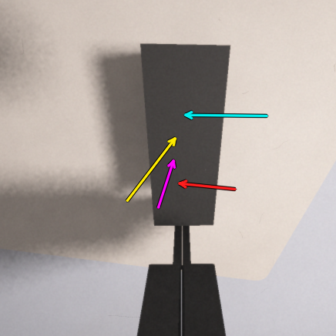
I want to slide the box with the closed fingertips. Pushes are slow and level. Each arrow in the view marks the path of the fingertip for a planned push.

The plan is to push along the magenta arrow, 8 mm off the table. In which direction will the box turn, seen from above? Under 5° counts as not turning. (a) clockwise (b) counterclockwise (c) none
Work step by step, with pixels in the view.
The push goes from [158, 207] to [173, 160].
In the view, it goes mostly up.
The center of mass is at [184, 136]. Projected to the push's height, it's at [184, 127].
The push's line passes through the center of mass.
Pushing up, through the center of mass, slides it with almost no turn.
Answer: c
